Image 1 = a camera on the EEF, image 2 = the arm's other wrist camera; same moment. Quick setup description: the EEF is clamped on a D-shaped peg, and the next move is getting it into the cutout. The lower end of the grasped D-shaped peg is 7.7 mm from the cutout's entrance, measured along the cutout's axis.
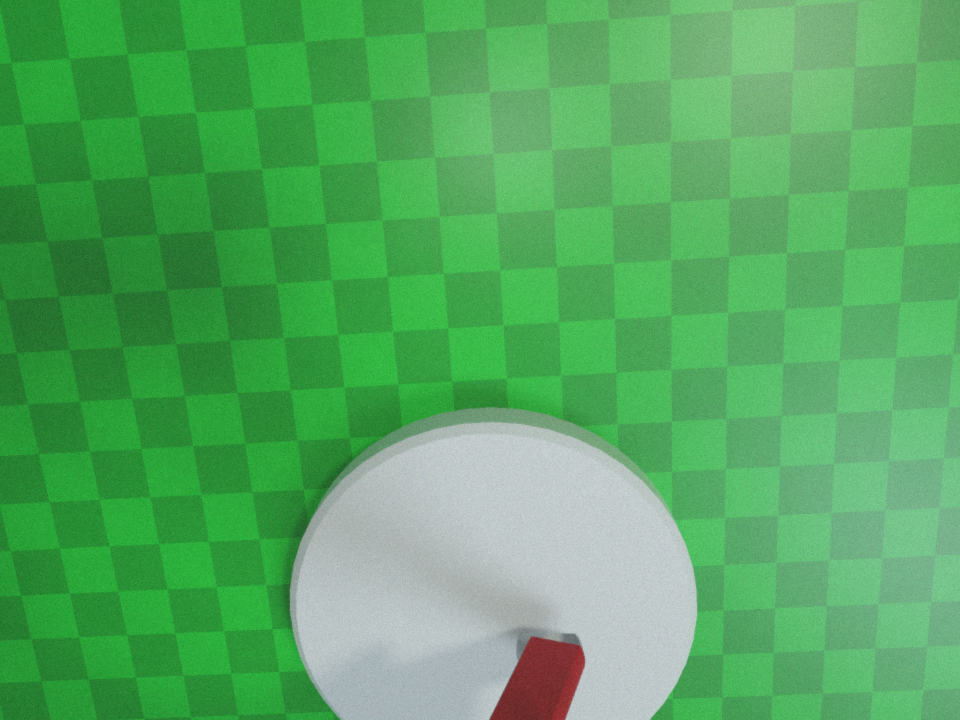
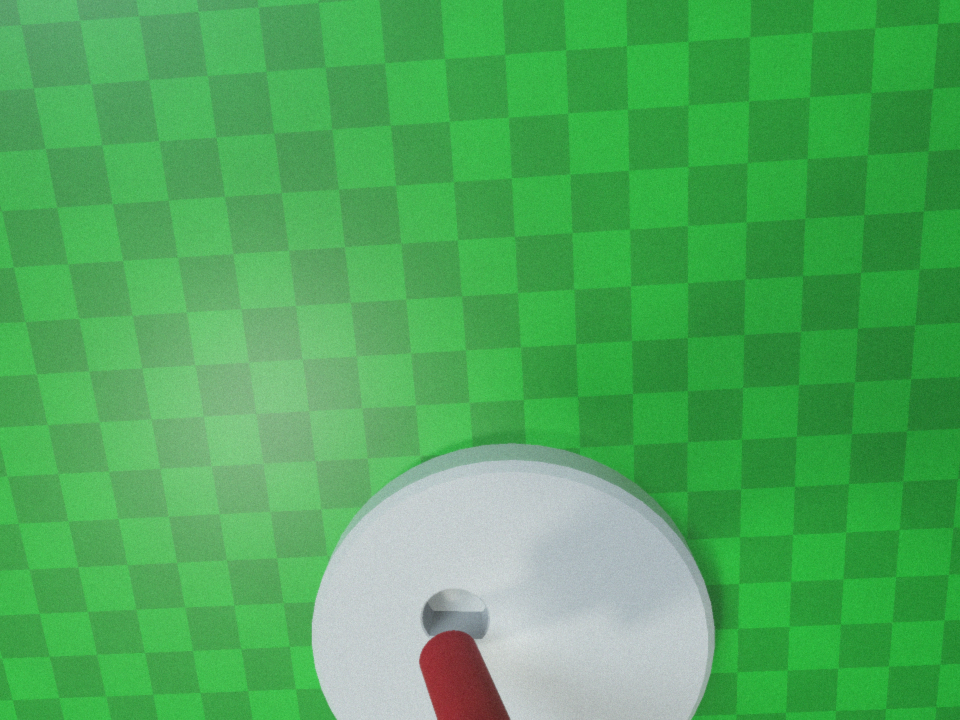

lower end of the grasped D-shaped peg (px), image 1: [555, 656]
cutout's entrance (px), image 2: [455, 619]
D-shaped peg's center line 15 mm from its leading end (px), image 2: [466, 702]
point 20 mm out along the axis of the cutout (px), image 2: [449, 675]
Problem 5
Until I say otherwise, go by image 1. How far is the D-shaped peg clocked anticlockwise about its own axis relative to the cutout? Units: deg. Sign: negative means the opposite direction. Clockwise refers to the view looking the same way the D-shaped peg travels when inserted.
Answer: 0
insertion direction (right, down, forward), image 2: [0.03, -0.26, 0.96]
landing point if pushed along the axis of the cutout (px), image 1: [553, 635]
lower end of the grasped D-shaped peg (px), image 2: [448, 656]
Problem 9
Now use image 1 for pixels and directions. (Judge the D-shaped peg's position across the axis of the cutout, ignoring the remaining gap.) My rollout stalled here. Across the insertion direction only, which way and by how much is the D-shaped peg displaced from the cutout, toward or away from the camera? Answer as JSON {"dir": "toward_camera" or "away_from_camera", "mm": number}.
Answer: {"dir": "toward_camera", "mm": 4.2}
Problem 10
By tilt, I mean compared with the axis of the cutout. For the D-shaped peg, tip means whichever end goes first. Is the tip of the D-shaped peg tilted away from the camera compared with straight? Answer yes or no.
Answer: yes
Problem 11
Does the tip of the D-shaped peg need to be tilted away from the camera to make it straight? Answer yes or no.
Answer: no
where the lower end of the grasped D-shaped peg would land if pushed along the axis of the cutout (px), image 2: [450, 636]
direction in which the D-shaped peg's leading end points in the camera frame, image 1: [0.33, -0.23, 0.92]
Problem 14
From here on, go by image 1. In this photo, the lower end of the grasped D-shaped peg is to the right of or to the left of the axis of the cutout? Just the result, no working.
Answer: right
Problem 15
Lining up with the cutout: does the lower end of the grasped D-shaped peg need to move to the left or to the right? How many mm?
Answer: left, 1.4 mm
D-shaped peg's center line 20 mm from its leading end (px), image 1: [530, 713]
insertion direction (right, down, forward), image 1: [0.03, -0.26, 0.96]
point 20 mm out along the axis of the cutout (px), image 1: [553, 711]
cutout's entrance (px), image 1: [548, 652]
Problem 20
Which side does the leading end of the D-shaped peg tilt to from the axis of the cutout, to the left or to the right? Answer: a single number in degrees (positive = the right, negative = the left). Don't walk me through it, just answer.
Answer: 17
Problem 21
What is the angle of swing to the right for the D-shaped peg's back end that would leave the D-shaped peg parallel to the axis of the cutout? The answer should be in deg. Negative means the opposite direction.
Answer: 17
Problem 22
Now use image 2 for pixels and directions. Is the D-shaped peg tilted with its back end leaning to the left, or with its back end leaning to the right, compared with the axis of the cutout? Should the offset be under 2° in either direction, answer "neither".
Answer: right
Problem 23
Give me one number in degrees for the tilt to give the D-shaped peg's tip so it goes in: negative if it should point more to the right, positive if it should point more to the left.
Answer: -17°
